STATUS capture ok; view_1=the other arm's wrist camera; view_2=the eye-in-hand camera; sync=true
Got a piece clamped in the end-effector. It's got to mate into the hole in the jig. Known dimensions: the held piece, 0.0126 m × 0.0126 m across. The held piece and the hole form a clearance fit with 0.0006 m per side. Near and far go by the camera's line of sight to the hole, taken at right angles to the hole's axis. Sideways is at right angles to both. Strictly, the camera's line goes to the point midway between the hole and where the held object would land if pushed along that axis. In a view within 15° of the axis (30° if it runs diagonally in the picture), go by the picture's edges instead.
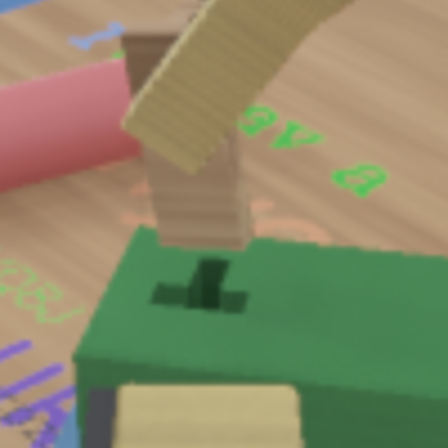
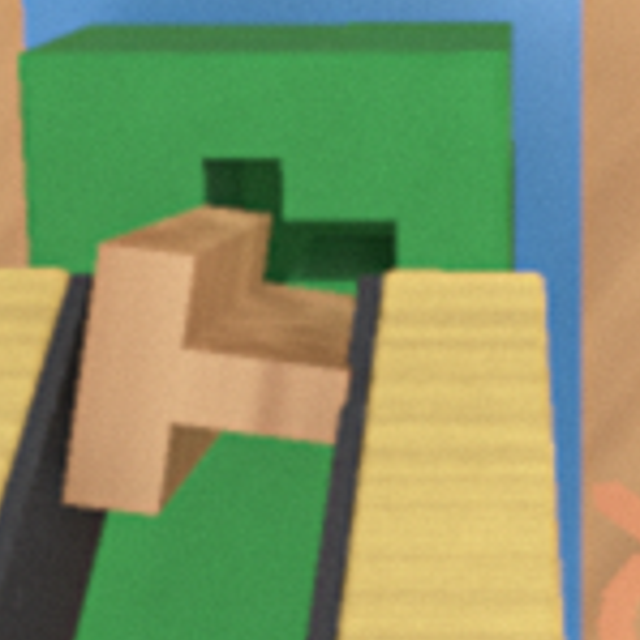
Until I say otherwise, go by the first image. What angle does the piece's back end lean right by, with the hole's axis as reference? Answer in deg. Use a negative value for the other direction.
-8
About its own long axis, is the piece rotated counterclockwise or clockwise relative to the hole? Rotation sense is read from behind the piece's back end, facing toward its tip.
clockwise
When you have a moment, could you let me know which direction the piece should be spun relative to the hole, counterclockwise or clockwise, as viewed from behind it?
Counterclockwise
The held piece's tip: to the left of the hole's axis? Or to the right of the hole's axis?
right
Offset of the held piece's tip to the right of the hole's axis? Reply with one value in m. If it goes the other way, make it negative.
0.0019
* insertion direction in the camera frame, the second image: [0.00, -0.17, 0.99]
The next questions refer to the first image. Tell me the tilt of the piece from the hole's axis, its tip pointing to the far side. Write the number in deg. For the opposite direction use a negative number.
-5
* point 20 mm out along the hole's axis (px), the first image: (202, 162)
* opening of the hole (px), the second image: (301, 250)
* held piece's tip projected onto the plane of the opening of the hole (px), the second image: (304, 277)
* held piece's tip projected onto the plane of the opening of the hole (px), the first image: (219, 284)
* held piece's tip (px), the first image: (218, 227)
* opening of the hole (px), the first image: (206, 283)
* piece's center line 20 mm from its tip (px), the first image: (195, 98)
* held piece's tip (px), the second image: (284, 313)
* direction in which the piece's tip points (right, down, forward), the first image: [0.16, 0.88, 0.44]
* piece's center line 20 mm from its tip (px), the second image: (245, 355)
